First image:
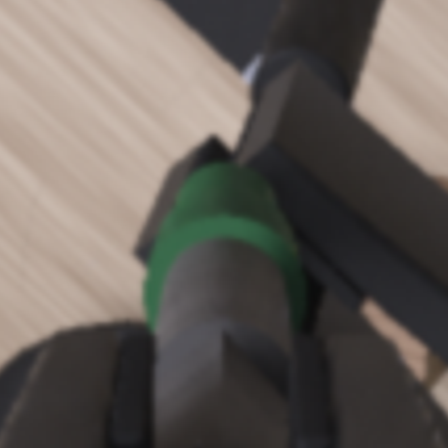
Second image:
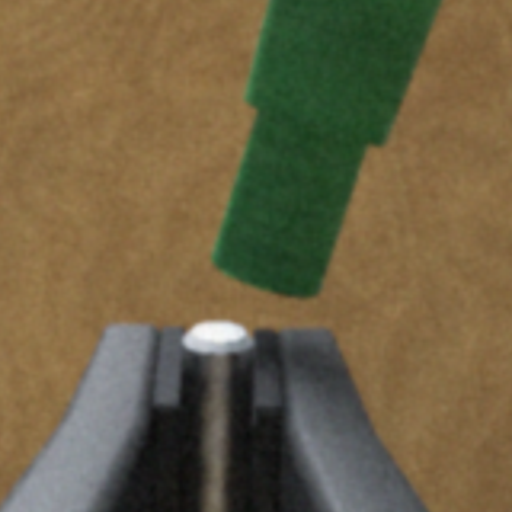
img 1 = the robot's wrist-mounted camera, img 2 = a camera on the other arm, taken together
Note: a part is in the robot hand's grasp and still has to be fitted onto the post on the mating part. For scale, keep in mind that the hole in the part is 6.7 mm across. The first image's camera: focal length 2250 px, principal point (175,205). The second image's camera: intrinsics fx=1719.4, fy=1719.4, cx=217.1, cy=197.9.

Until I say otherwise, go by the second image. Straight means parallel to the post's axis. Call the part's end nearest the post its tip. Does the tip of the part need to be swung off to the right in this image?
Yes.
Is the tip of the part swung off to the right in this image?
No.
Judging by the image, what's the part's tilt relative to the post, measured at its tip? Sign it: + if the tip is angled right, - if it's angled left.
-16°
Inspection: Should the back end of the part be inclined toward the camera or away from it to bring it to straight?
The back end should be inclined 3° toward the camera.
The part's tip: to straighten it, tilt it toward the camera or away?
Away, by 3°.
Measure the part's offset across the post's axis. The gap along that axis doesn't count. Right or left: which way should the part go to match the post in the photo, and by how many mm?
Left, 4.0 mm
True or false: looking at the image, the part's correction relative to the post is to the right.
False
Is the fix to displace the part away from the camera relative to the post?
No
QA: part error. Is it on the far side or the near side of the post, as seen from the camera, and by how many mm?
Far side, 6.1 mm
